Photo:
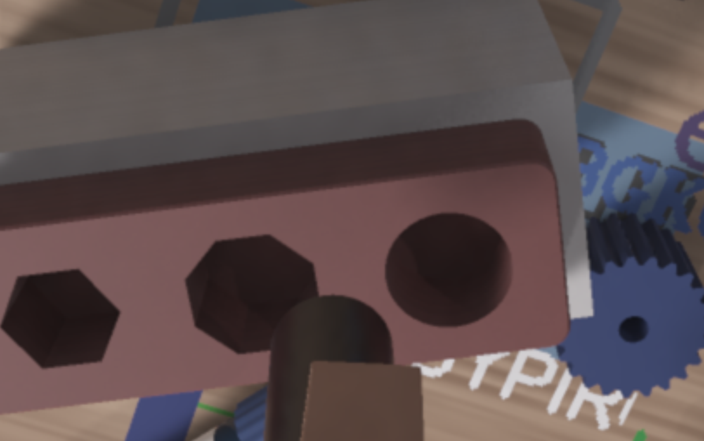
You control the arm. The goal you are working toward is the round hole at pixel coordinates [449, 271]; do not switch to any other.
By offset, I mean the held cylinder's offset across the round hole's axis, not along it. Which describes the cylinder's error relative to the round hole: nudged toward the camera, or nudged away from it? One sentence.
It's nudged toward the camera.
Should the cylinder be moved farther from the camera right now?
Yes
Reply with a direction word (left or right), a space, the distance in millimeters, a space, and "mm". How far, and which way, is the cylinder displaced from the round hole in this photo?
left 16.8 mm
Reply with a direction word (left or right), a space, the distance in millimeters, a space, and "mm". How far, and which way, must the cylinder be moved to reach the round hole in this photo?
right 16.8 mm
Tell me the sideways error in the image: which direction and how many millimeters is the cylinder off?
Left, 16.8 mm
